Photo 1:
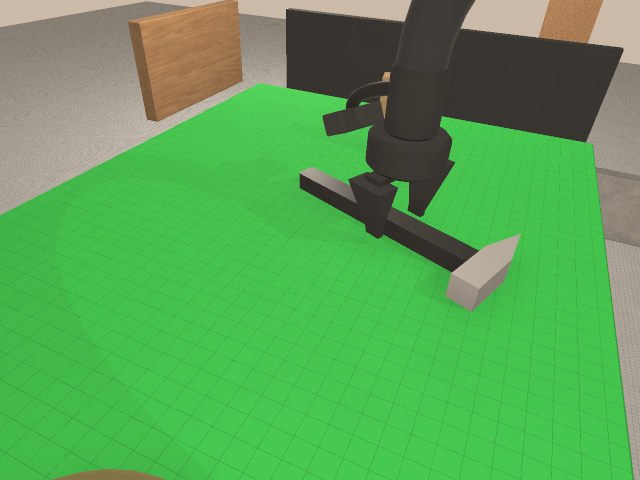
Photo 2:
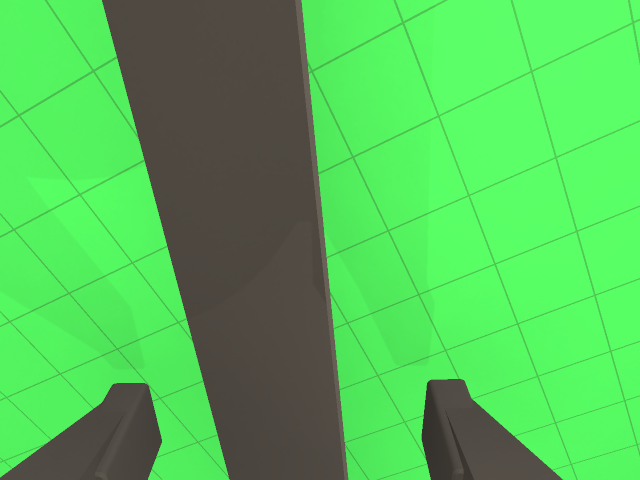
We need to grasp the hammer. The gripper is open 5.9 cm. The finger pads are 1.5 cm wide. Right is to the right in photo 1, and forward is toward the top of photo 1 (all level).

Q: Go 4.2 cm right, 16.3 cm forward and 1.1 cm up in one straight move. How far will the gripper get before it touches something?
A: About 1.9 cm
